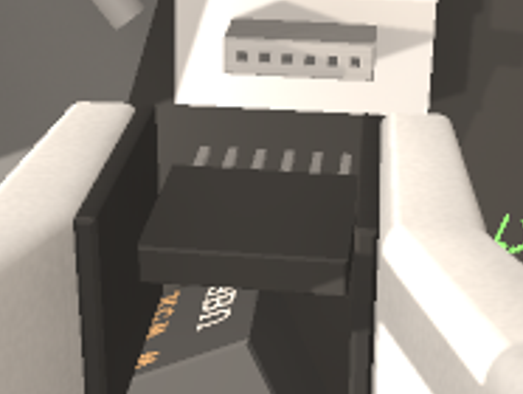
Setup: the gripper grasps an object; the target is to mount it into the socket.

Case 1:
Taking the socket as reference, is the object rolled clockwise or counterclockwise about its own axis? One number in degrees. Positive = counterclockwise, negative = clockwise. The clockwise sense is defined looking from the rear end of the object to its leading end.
1.0
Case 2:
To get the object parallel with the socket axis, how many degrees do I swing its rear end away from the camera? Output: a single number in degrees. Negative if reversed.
-6.5
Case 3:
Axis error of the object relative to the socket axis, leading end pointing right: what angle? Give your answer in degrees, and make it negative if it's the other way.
1.4
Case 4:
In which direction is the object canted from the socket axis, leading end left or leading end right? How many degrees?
1.4° right
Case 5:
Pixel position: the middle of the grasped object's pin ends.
x=275, y=153
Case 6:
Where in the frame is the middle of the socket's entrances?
x=298, y=59
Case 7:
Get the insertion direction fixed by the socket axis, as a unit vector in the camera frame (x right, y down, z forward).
[0.07, -0.41, 0.91]
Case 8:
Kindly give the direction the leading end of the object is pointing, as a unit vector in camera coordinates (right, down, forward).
[0.11, -0.50, 0.86]
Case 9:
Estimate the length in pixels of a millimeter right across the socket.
6.5
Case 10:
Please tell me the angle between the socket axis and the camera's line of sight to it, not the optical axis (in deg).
17.4
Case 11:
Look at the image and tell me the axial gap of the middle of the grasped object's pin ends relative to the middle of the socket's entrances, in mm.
43
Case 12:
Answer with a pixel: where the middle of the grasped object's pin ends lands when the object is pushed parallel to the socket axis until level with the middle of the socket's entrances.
x=298, y=53
